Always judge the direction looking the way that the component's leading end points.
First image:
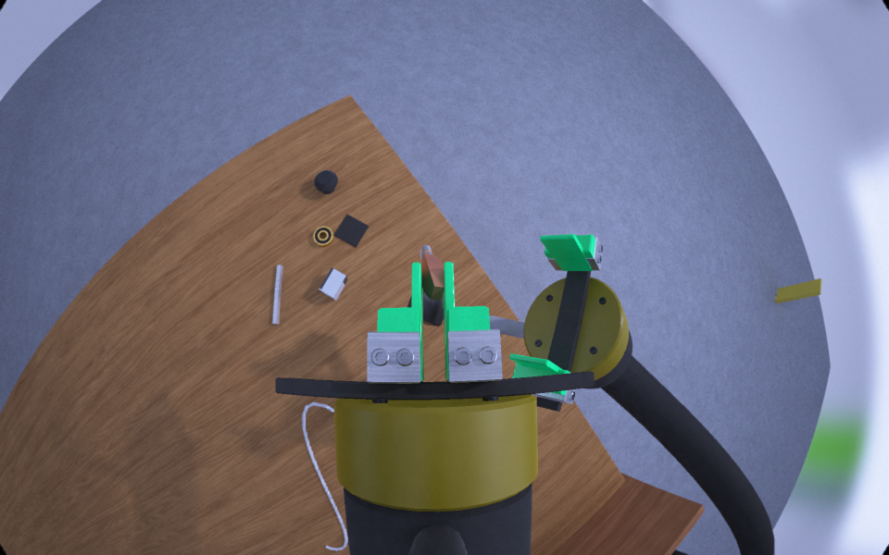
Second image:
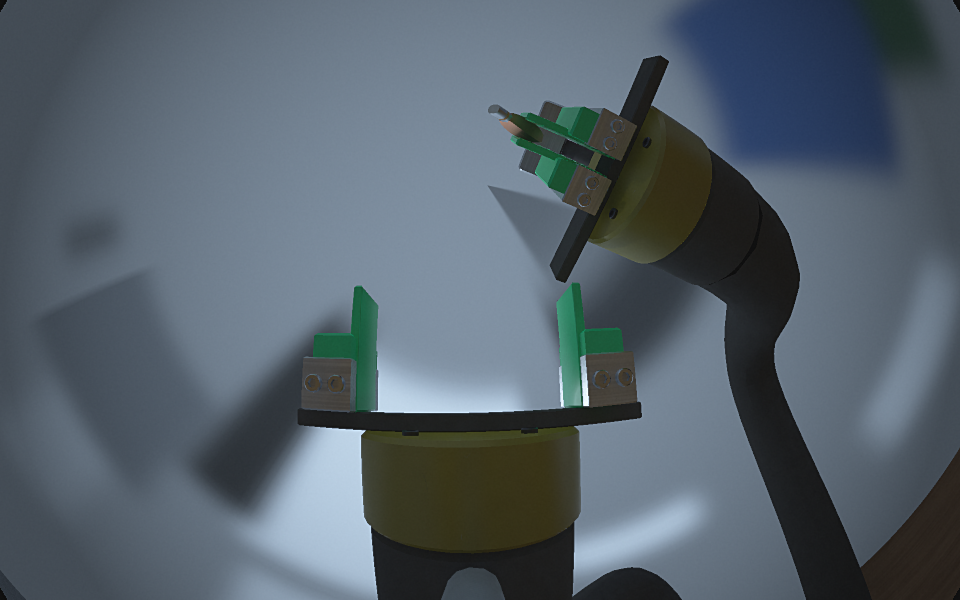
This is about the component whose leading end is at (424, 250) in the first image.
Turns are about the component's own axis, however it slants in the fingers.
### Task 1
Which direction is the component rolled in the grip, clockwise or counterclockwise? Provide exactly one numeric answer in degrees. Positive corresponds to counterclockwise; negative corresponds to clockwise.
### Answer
-16

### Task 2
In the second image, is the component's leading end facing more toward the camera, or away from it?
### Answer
Toward

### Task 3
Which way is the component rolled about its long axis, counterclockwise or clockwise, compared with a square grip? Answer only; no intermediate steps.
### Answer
Clockwise
